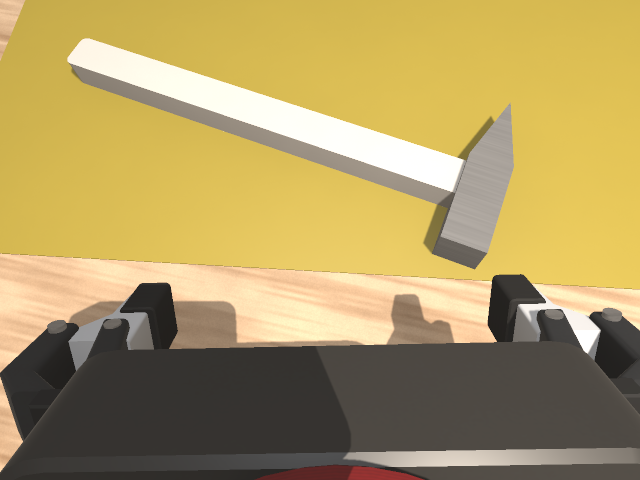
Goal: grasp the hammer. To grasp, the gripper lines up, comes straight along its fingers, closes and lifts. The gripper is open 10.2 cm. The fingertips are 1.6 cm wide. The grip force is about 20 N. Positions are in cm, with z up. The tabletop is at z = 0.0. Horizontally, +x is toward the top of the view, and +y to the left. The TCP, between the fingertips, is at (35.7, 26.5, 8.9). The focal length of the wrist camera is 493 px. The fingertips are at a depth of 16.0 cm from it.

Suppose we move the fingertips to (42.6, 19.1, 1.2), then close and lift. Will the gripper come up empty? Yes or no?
No

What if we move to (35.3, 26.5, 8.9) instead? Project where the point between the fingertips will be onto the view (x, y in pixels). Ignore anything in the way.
(331, 319)

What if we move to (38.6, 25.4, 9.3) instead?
(364, 220)

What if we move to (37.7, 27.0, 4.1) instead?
(320, 291)

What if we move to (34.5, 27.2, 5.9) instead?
(312, 358)

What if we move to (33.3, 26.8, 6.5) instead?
(323, 390)

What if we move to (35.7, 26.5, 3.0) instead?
(331, 341)

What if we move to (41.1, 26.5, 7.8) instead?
(330, 177)

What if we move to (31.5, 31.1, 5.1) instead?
(207, 448)
